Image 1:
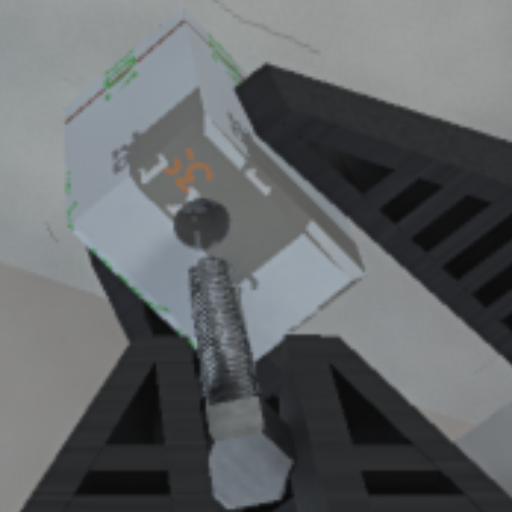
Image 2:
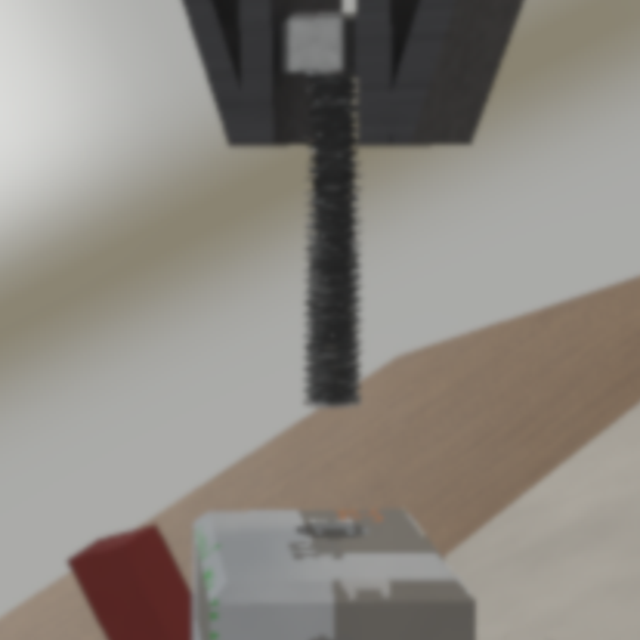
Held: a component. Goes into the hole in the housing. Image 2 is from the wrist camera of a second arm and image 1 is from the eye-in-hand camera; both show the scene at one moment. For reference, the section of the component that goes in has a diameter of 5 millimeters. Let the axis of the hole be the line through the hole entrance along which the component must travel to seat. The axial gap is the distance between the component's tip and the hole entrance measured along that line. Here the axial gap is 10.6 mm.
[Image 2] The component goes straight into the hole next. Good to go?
Yes. It's lined up and straight, so slide it straight in.
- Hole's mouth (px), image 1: (202, 224)
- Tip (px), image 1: (211, 275)
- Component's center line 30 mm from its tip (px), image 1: (244, 459)
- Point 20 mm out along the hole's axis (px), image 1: (220, 326)
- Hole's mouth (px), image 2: (331, 530)
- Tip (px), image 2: (332, 403)
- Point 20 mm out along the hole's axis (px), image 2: (332, 290)
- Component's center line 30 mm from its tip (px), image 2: (334, 34)
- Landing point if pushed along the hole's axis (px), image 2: (331, 530)
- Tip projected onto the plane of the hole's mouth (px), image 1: (202, 224)
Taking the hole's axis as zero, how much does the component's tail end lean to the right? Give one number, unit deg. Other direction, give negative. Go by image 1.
0
